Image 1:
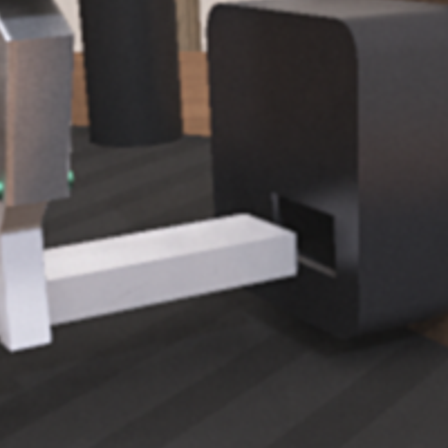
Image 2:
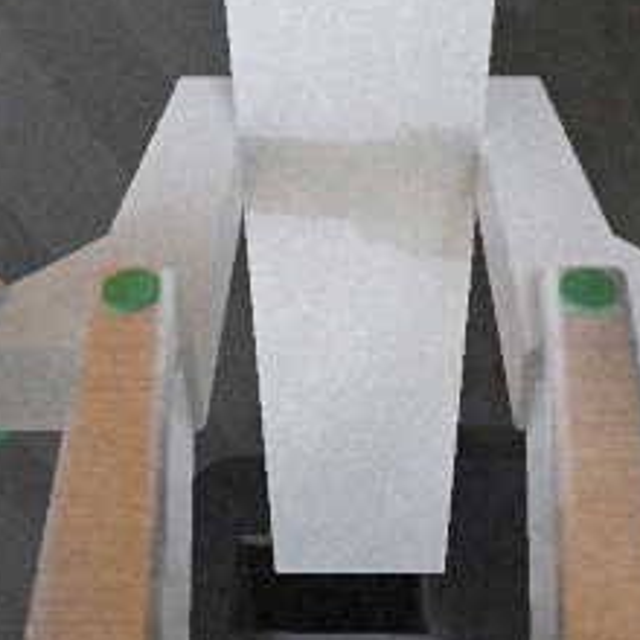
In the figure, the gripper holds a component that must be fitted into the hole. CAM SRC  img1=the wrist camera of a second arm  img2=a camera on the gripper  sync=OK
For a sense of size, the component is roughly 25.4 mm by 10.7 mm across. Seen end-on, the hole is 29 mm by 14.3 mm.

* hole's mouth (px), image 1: (303, 233)
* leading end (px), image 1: (273, 242)
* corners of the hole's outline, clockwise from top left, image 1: (274, 196), (332, 218), (333, 273), (275, 247)
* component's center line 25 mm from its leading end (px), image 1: (188, 259)
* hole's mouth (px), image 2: (331, 583)
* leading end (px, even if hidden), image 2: (360, 545)
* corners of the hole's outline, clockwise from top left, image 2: (244, 541), (420, 543), (424, 628), (233, 626)
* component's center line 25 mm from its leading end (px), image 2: (360, 441)
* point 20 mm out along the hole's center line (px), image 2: (328, 505)
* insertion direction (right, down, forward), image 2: [0.00, 0.83, 0.56]
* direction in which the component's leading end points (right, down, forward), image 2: [0.00, 0.83, 0.56]
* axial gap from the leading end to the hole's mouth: 6.4 mm
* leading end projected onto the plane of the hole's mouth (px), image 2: (360, 569)
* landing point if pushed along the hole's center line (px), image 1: (294, 238)

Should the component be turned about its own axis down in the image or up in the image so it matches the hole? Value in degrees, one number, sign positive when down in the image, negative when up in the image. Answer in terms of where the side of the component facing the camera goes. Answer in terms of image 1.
+1

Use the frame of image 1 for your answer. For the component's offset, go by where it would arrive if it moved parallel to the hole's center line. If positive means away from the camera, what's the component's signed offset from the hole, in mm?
+5.1 mm

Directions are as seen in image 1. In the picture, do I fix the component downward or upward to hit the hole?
Fix it upward in the picture.

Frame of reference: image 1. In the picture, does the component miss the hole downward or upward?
It misses downward in the picture.
